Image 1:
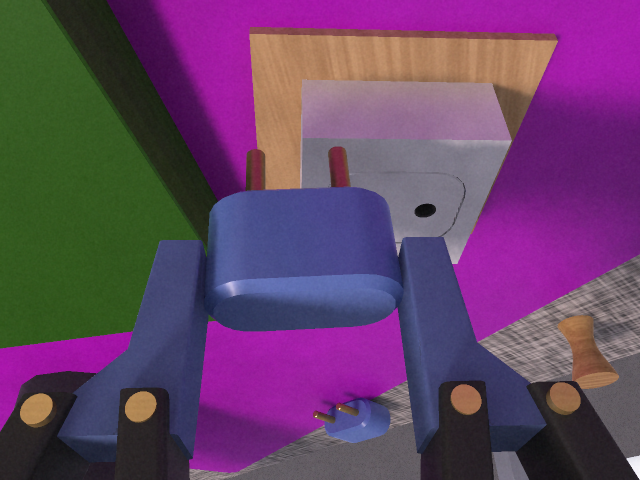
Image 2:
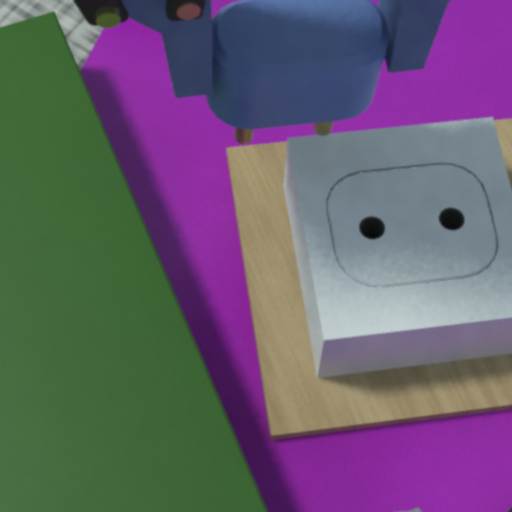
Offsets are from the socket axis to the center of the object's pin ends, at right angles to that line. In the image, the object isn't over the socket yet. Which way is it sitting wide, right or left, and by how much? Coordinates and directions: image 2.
Left, 33.4 mm
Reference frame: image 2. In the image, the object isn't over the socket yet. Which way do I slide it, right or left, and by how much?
Right, 33.4 mm
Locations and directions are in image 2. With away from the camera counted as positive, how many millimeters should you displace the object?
-15.9 mm
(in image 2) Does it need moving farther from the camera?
No.
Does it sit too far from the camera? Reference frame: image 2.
Yes.
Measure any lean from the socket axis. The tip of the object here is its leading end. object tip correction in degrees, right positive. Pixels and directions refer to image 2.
2.6
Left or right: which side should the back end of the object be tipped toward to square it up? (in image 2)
Left
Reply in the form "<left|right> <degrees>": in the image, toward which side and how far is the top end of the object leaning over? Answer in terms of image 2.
right 2.6
